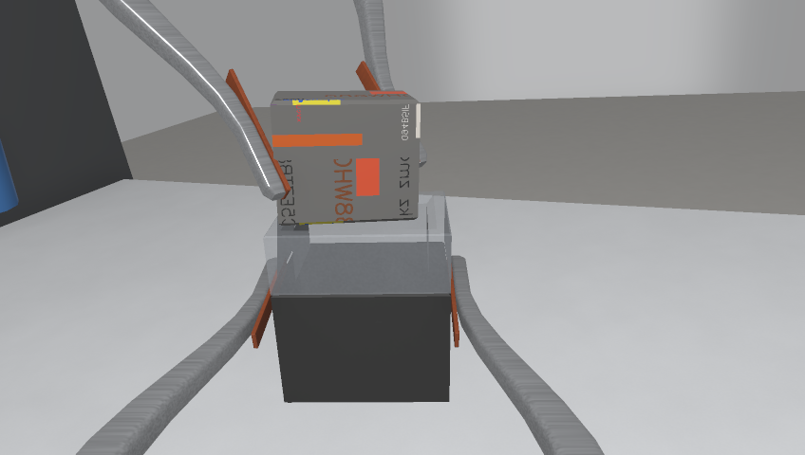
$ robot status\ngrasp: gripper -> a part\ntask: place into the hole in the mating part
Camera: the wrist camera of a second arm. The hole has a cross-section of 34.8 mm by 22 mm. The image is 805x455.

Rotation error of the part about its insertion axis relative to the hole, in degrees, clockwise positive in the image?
-11
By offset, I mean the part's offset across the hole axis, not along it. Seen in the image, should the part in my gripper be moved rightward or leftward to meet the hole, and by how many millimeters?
Rightward, 4 mm
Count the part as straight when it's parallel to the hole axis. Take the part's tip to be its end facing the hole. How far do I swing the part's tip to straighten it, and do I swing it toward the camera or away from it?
2°, away from the camera
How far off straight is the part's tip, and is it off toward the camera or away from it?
2°, toward the camera
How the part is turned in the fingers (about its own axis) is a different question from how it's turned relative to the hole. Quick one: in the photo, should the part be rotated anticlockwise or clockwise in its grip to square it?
It should be rotated anticlockwise in its grip.
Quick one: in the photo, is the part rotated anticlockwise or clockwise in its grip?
It's rotated clockwise in its grip.
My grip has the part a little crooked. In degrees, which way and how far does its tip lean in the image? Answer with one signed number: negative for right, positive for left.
2°
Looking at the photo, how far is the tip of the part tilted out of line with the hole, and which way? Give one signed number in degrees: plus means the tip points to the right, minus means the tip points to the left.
-2°
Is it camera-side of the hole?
Yes.
